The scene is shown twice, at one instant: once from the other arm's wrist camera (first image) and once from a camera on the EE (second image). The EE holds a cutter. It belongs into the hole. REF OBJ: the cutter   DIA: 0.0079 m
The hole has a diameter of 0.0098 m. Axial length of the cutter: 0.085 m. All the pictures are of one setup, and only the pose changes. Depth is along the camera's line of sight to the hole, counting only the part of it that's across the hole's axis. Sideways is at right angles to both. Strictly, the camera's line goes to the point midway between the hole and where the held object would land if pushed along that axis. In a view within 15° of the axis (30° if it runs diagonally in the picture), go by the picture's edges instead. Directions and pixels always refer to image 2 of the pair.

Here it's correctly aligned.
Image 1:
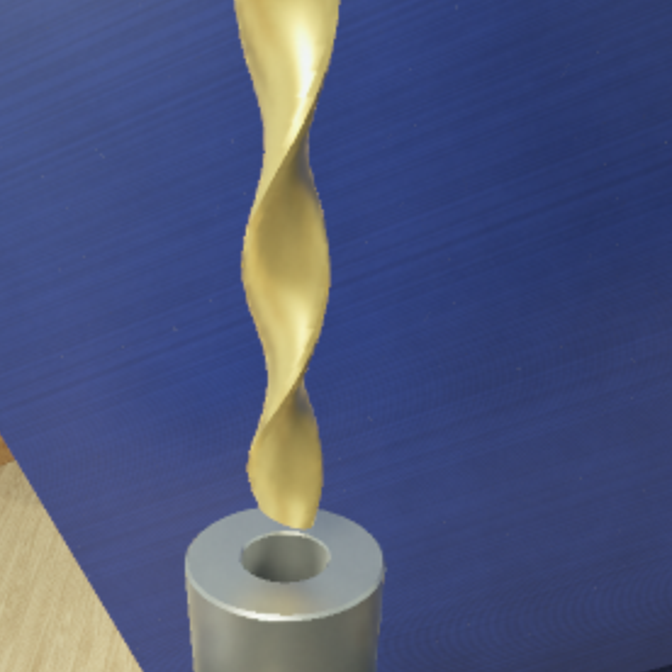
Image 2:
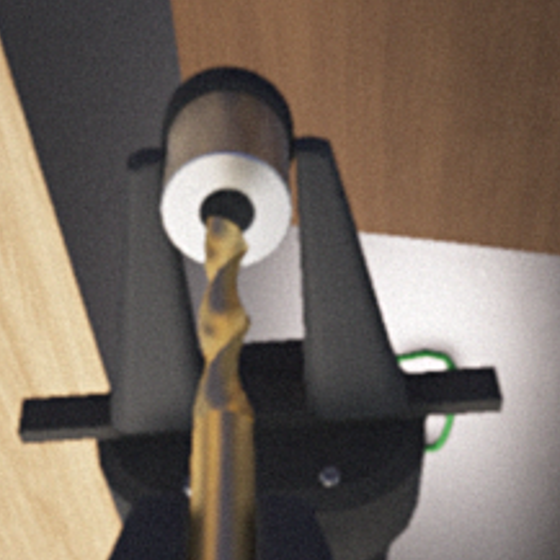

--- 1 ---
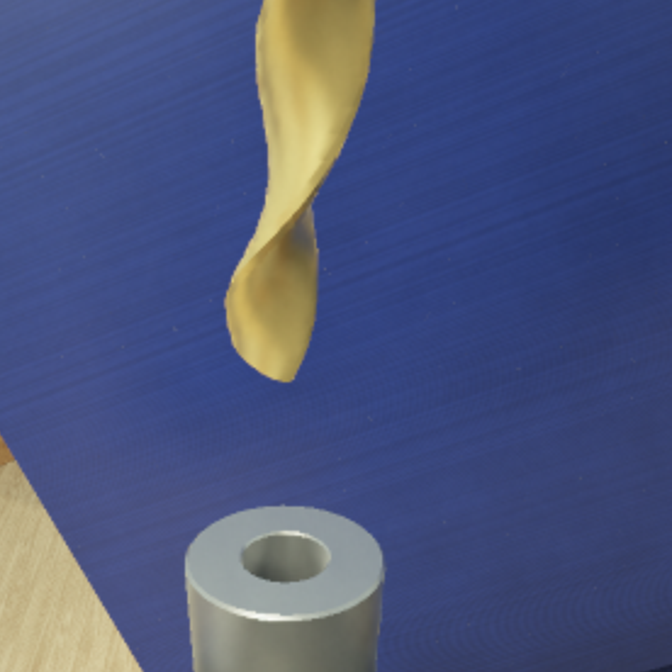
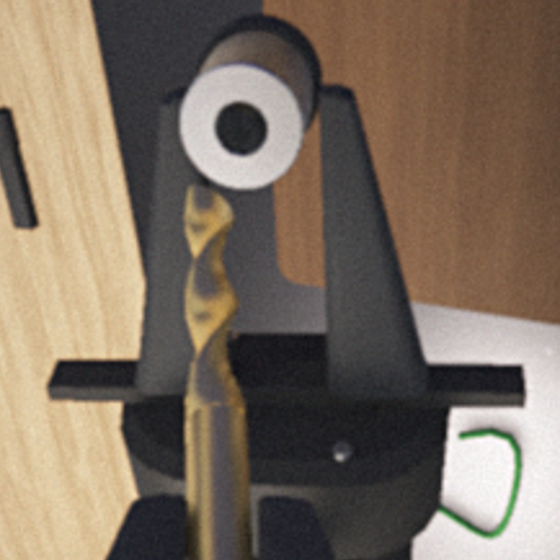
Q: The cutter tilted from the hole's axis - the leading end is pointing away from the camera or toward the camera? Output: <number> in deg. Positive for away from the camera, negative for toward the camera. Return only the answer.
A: -9.1
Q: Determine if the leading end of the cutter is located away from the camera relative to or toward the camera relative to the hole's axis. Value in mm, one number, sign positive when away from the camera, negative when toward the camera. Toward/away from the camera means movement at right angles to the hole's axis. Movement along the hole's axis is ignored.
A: 3.9
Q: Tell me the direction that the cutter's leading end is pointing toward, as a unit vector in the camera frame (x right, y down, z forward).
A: [-0.06, -0.80, 0.59]
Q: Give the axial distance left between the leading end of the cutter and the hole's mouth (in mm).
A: 24.0 mm

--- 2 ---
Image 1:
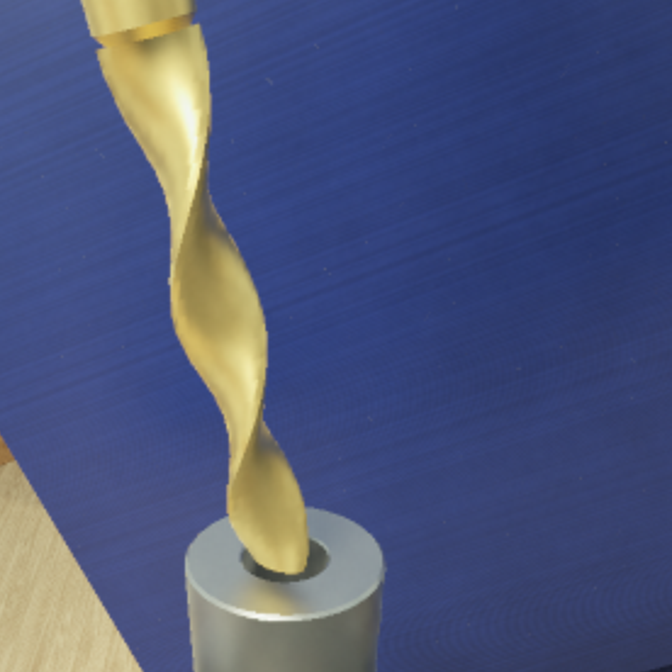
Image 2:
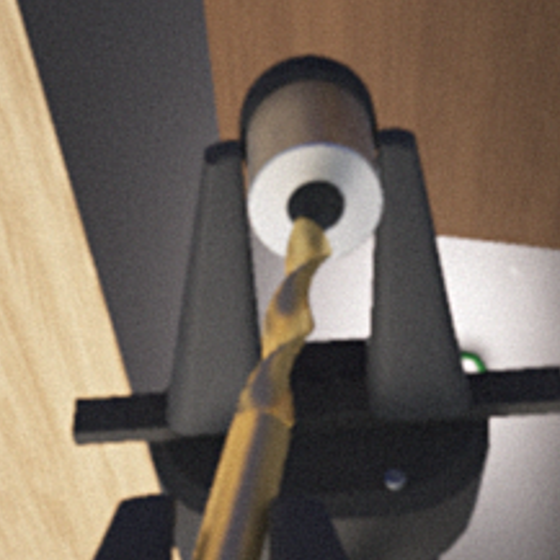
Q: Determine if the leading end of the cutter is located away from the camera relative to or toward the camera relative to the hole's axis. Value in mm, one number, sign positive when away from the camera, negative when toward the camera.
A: 3.8
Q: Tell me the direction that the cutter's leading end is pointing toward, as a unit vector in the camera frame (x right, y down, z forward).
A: [0.18, -0.73, 0.66]
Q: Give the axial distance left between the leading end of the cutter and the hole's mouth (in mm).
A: 2.1 mm

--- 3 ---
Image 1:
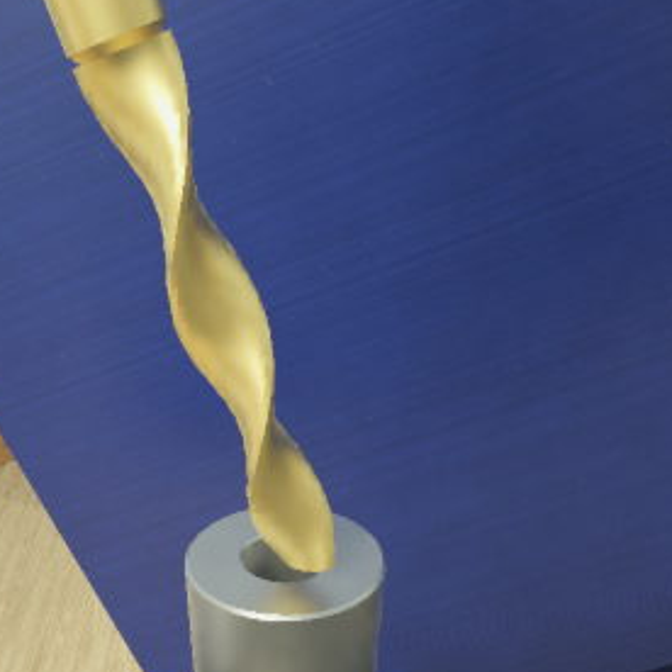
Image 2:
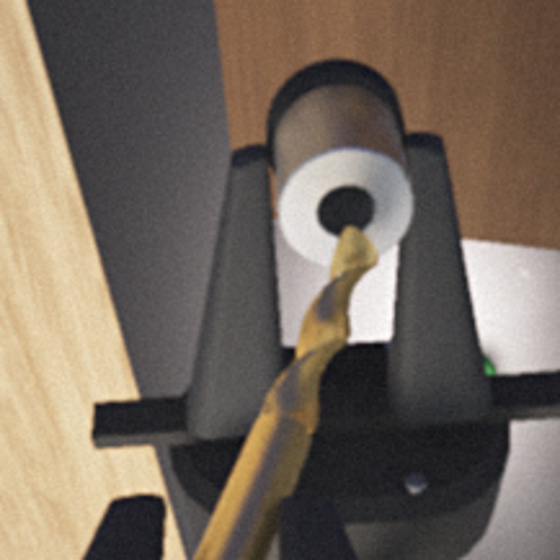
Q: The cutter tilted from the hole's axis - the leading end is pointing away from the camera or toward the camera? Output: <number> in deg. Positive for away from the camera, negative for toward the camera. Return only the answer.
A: 4.3
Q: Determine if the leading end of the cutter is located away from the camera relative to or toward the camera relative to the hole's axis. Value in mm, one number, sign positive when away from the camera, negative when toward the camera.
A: 4.9
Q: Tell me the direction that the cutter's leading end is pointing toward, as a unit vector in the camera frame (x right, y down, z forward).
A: [0.29, -0.70, 0.65]
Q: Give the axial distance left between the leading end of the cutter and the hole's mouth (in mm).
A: 2.7 mm
